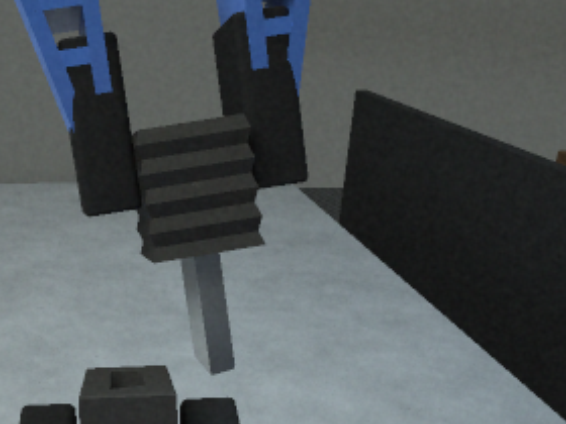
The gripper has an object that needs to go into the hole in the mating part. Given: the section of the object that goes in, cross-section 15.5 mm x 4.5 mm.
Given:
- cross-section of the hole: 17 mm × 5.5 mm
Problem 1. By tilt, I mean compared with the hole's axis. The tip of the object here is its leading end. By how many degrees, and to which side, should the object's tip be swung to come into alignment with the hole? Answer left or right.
6 degrees, left

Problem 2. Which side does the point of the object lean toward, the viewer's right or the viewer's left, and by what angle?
The viewer's right, 6°

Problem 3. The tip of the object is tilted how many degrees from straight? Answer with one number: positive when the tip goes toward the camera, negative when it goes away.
-4°

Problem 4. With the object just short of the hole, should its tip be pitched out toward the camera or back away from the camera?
Out toward the camera

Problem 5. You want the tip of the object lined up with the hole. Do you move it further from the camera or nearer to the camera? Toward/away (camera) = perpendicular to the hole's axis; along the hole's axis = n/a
Nearer

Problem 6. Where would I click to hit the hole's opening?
[126, 379]

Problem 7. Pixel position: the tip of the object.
[215, 363]

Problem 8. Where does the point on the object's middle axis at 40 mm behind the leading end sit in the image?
[182, 130]

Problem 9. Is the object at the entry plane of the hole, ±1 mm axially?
Yes

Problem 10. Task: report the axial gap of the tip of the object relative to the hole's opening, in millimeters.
0.8 mm

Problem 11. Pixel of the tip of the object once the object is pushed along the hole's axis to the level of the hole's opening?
[215, 368]
